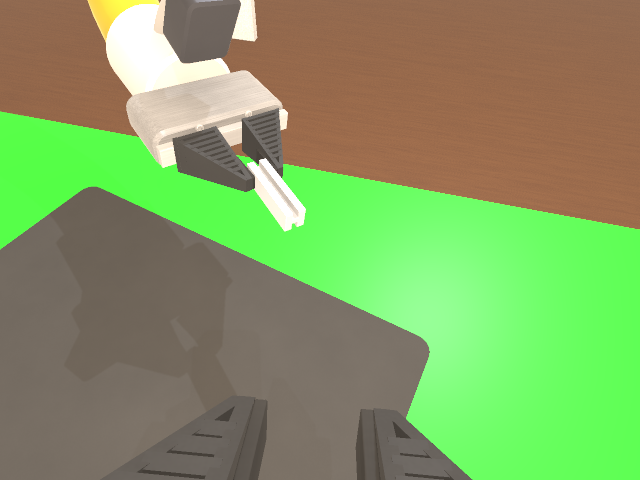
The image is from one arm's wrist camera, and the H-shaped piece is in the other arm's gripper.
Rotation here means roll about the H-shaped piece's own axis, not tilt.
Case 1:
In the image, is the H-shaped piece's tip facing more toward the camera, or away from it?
Toward
